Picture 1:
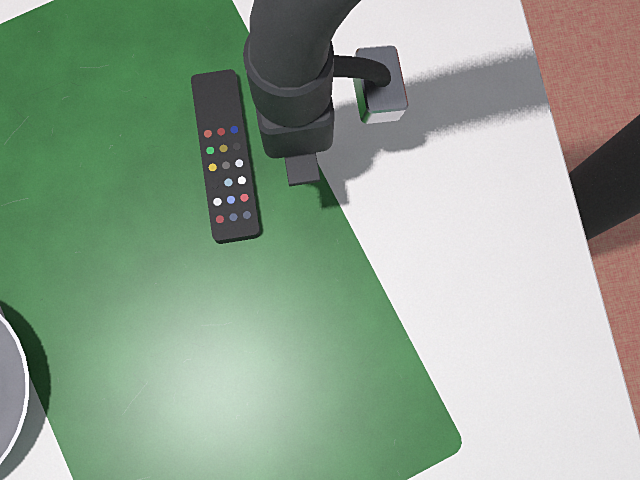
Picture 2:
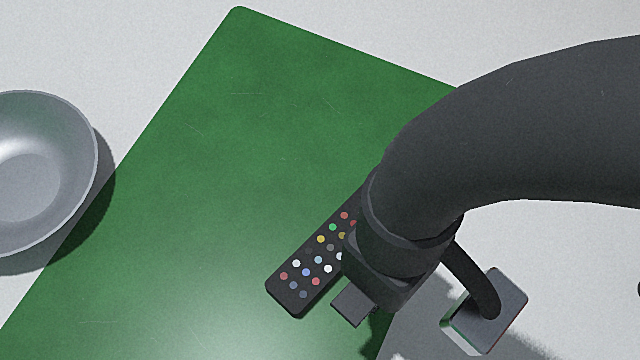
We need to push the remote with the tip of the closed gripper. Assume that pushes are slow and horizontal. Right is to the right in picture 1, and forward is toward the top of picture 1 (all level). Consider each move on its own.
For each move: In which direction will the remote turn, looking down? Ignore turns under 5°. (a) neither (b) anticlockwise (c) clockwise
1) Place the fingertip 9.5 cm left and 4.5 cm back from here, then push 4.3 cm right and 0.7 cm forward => b
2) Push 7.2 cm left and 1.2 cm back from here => c
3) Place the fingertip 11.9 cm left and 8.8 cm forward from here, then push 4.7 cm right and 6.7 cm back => c
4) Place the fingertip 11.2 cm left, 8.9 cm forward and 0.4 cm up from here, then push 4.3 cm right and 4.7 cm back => c
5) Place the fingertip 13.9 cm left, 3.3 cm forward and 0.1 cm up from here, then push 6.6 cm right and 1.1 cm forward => c
